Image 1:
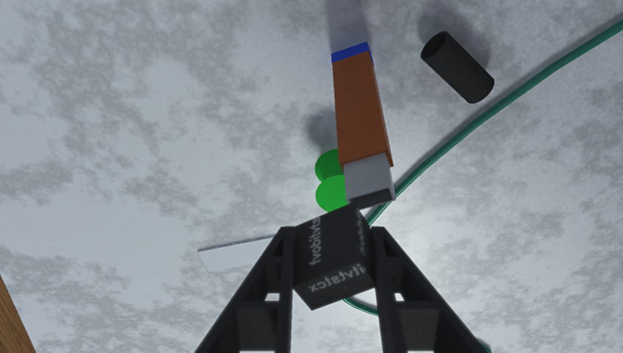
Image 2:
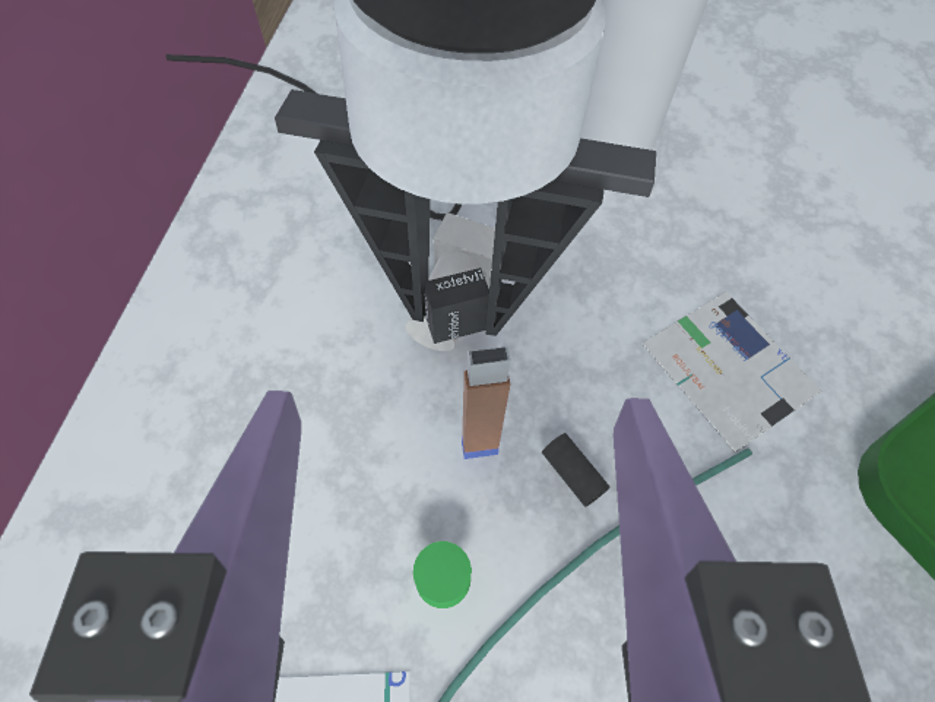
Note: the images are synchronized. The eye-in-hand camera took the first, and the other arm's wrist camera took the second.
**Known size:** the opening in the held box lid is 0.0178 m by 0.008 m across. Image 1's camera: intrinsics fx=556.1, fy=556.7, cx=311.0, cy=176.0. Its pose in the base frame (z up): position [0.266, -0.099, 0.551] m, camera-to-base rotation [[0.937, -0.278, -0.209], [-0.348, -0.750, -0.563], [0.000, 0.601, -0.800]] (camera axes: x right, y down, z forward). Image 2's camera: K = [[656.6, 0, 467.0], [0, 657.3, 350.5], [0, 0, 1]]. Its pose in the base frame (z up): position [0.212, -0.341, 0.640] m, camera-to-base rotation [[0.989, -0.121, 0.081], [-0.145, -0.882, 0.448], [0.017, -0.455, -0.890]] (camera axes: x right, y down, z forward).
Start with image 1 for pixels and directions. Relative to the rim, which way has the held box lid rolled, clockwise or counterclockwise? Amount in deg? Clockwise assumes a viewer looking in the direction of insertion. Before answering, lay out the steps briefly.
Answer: Across its leading end, its midline runs from [302, 238] to [362, 213]
Matched to the rim, that would run from [300, 234] to [364, 217]
So it's rolled about 9° counterclockwise
Answer: counterclockwise, 9 degrees

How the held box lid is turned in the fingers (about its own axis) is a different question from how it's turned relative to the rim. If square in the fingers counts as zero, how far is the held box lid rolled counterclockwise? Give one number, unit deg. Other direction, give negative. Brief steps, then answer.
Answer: Across its leading end, its midline runs from [302, 238] to [362, 213]
Square in the fingers, that would run from [298, 226] to [365, 226]
So it's rolled about 29° counterclockwise
Answer: 29

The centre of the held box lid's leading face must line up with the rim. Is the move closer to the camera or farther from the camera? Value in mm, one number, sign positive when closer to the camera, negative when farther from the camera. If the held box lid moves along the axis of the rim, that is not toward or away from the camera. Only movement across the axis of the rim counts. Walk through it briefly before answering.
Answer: Image 1: leading end at [331, 226], rim at [371, 199]
Image 2: leading end at [456, 324], rim at [489, 355]
Let g be the gap along the axis, d the offset away from image 1's camera, and s the offset to the right in image 1
s ≈ -14.0 mm
In image 1 it looks 6.9 mm out along the axis: 0.64 g + 0.77 d + 0.04 s = 6.9
In image 2 it looks 10.9 mm out along the axis: 0.45 g - 0.89 d + 0.01 s = 10.9
Solving: g = 16.5 mm, d = -4.0 mm
Answer: -4.0
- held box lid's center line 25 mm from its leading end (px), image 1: [334, 284]
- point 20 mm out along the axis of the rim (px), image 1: [376, 238]
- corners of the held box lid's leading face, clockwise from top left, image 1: [293, 226], [353, 201], [370, 226], [311, 249]
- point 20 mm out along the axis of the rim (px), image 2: [491, 332]
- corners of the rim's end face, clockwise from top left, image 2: [468, 350], [507, 346], [510, 360], [470, 365]
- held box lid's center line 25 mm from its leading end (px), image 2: [456, 289]
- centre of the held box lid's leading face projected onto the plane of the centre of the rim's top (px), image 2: [456, 343]
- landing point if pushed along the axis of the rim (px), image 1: [330, 194]

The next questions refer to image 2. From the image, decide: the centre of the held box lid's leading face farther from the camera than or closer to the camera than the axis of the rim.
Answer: farther

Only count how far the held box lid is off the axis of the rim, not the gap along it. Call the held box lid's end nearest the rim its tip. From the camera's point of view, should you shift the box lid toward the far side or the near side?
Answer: The near side
